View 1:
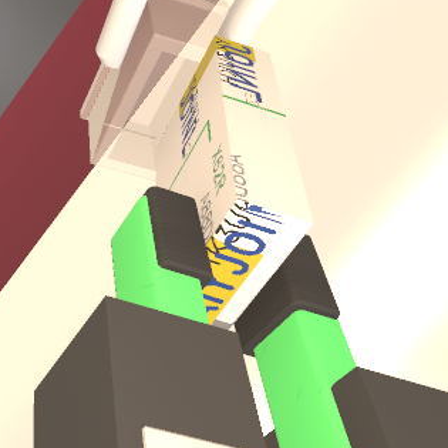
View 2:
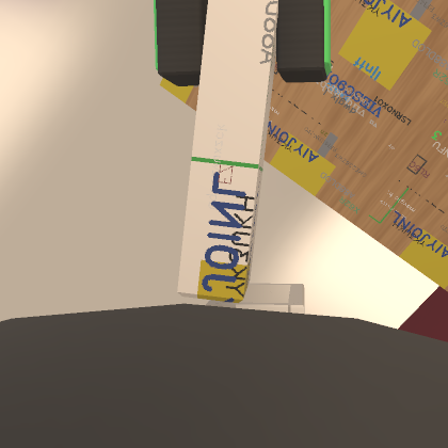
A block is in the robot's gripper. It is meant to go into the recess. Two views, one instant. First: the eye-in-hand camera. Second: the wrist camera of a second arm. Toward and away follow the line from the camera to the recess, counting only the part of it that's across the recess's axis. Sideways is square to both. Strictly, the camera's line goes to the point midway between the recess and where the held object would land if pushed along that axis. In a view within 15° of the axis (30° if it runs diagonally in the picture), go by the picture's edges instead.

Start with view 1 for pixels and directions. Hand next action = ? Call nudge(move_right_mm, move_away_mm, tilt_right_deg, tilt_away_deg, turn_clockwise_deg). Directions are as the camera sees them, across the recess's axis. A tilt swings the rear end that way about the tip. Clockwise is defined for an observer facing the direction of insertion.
nudge(-10.7, 1.4, 5, 4, 2)
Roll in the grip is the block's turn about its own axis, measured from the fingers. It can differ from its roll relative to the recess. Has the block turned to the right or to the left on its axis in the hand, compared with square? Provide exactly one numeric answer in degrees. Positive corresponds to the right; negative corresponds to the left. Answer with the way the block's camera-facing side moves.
-6
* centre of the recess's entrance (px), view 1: [158, 115]
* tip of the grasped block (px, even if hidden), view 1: [208, 101]
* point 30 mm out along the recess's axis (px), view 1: [175, 209]
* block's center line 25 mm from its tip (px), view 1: [216, 172]
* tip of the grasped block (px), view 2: [216, 289]
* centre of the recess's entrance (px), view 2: [259, 292]
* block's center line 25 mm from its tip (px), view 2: [231, 158]
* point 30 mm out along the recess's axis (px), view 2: [259, 141]
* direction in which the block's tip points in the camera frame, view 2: [-0.12, 0.99, 0.11]
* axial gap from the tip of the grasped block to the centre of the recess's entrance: 0.0015 m
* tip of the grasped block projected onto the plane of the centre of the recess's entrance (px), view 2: [216, 297]
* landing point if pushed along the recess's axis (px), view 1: [207, 97]
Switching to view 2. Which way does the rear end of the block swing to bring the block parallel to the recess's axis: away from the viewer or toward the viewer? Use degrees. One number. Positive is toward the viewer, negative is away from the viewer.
-1
